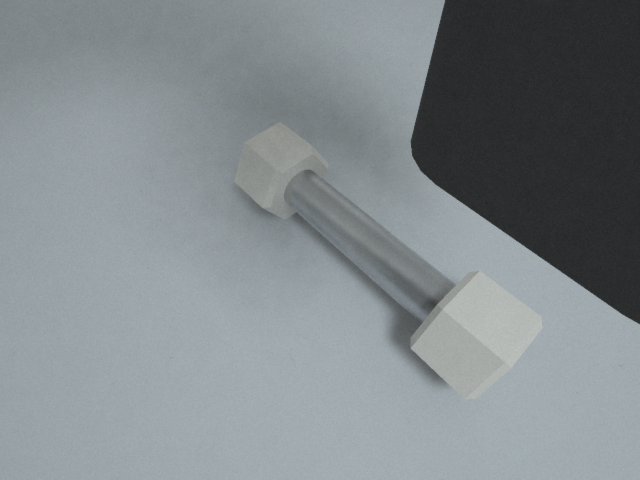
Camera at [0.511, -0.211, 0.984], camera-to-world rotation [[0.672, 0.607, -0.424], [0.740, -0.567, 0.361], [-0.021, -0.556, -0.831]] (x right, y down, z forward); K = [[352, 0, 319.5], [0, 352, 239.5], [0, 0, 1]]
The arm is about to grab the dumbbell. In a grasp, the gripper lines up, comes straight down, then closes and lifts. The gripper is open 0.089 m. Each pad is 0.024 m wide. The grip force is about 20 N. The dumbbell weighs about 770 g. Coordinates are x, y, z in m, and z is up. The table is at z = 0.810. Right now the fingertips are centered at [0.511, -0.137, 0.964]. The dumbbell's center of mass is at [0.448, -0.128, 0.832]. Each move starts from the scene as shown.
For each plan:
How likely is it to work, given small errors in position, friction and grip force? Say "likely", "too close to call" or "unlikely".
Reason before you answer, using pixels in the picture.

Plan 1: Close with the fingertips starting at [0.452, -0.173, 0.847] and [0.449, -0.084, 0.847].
Open fingertips: [300, 284] and [424, 176]
Their height above the table: 0.037 m
Way in: clear.
Between the pads: nothing. They close 0.004 m short of it.
Answer: unlikely

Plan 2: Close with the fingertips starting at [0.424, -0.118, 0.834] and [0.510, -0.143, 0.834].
Open fingertips: [343, 201] and [443, 344]
Their height above the table: 0.024 m
Way in: a finger hits the dumbbell at [482, 318].
Answer: unlikely
